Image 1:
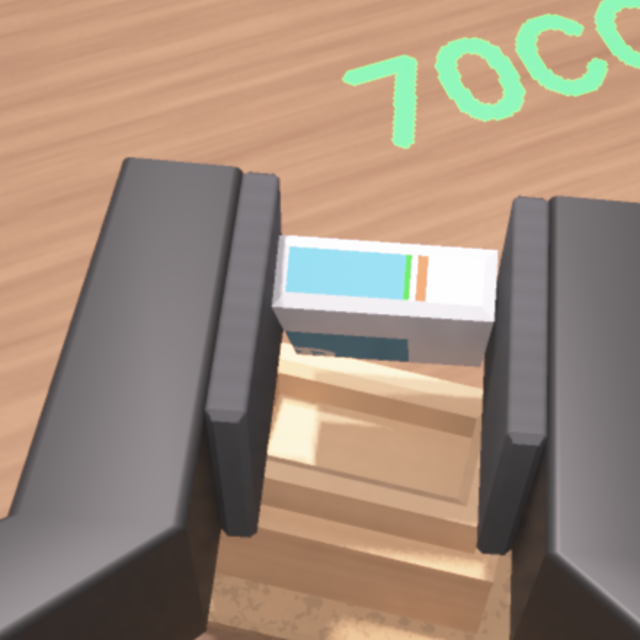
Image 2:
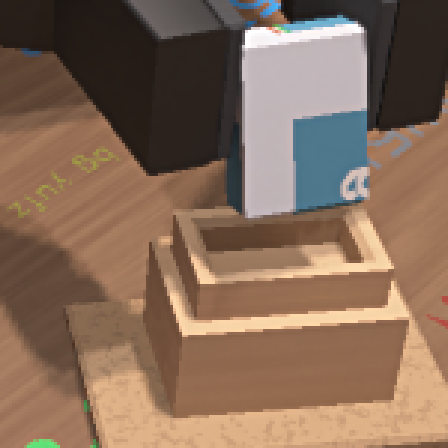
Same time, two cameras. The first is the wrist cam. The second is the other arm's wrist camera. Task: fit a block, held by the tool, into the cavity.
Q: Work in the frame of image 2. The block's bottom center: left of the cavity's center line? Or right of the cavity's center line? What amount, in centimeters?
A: 0.12 cm right

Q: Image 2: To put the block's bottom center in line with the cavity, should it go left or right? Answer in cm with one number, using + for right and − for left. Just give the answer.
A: -0.12
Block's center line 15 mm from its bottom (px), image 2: (295, 77)

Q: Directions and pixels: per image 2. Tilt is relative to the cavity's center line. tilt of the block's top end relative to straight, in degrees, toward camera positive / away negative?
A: -18°

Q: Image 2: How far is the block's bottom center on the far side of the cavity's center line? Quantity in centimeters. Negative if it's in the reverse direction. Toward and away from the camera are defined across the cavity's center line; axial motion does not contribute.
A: -0.44
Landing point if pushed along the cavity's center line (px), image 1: (386, 384)
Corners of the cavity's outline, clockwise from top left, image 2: (199, 223), (345, 212), (366, 256), (215, 267)
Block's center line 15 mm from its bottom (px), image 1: (387, 293)

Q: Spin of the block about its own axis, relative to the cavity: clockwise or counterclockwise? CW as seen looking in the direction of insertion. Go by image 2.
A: Counterclockwise

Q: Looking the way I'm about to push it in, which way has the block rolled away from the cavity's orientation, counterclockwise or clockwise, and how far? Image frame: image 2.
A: Counterclockwise, 10°.

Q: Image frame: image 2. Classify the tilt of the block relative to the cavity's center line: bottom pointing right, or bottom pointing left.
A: Right

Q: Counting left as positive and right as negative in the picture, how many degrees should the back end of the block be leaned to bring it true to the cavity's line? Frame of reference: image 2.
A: -8°
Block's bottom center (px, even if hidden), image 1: (391, 333)
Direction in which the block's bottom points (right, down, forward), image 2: [0.07, 0.97, 0.23]
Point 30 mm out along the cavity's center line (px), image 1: (381, 222)
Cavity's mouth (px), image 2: (281, 239)
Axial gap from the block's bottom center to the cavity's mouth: 0.86 cm
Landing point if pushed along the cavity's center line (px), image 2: (288, 266)
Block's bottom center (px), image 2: (297, 208)
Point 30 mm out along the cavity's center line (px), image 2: (313, 23)
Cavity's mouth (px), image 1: (366, 429)

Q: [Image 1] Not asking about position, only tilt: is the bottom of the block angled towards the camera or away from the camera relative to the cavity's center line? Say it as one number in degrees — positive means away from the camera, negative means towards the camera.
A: 20

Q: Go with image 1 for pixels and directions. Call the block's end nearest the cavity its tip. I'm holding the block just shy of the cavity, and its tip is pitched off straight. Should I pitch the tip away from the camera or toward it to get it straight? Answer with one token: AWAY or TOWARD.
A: TOWARD
